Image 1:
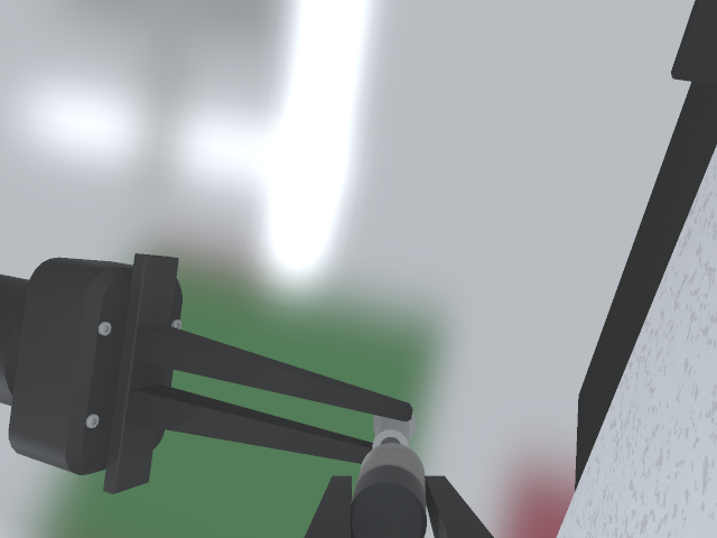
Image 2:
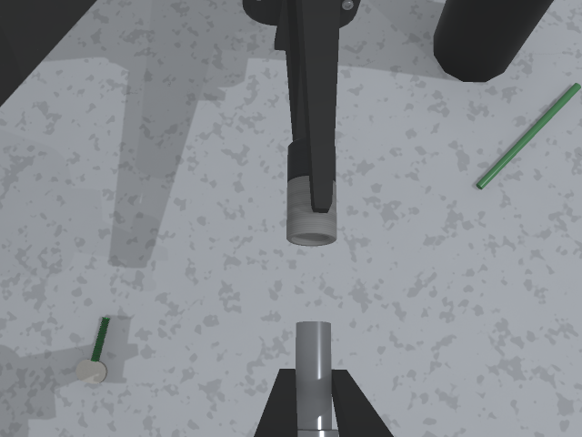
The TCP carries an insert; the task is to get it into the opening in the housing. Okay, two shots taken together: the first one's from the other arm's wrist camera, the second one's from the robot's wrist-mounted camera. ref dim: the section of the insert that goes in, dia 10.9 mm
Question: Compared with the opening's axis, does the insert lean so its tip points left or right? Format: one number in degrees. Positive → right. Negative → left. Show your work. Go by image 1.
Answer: Tip at (390, 447)
30 mm back along its center line: (394, 425)
If it were straight, that would be at (394, 425)
The difference has a component of 0.0 px right
At about 2.93 px/mm, that's 0.0 / 2.93 = 0.0 mm
Its back end leans asin(0.0 / 30) = 0° that way
Answer: 0
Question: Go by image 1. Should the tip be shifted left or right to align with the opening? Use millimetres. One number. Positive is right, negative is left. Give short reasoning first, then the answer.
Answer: Tip at (390, 447), opening at (392, 474)
Gap along the axis ≈ 27.5 mm
Pushed straight in, it lands at (386, 475)
Its miss has a component of 5.6 px left
Scale that way ≈ 3.88 px/mm
Offset = 5.6 / 3.88 = 1.4 mm
Answer: 1.4
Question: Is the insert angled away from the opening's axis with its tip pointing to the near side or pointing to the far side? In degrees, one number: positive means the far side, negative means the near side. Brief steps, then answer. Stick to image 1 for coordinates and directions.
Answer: Tip at (390, 447)
30 mm back along its center line: (394, 425)
If it were straight, that would be at (394, 425)
The difference has a component of 0.0 px to the far side
At about 2.91 px/mm, that's 0.0 / 2.91 = 0.0 mm
Its back end leans asin(0.0 / 30) = 0° that way
Answer: 0
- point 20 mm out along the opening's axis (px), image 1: (394, 453)
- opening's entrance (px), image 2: (311, 239)
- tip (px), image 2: (313, 323)
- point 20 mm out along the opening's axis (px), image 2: (311, 300)
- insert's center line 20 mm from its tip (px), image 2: (313, 390)
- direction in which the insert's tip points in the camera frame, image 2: [0.01, -0.95, 0.31]
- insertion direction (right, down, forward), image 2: [0.01, -0.95, 0.31]
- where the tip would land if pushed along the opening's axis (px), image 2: (313, 238)
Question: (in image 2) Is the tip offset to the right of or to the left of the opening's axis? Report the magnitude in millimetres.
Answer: right, 0.5 mm
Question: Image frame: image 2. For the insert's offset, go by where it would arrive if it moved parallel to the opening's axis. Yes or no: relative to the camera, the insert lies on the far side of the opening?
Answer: No
